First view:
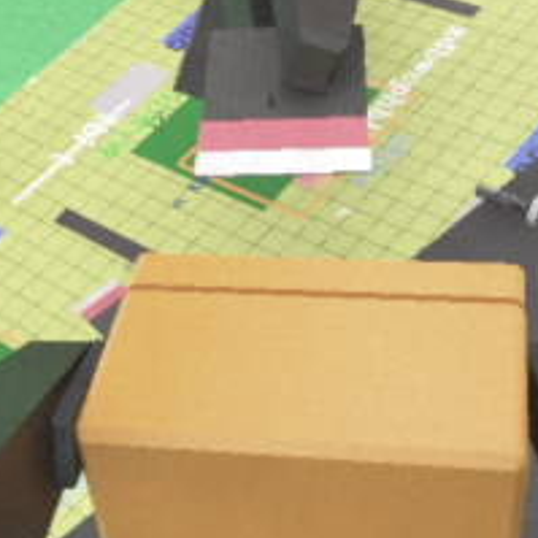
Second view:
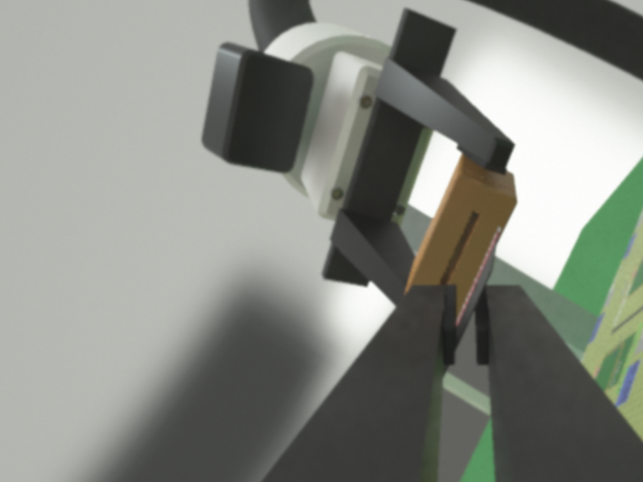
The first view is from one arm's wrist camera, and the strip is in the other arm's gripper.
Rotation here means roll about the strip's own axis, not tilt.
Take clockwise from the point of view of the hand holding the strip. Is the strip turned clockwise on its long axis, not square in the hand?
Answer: Yes
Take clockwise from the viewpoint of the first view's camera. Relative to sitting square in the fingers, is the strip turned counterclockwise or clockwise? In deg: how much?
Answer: Counterclockwise, 23°
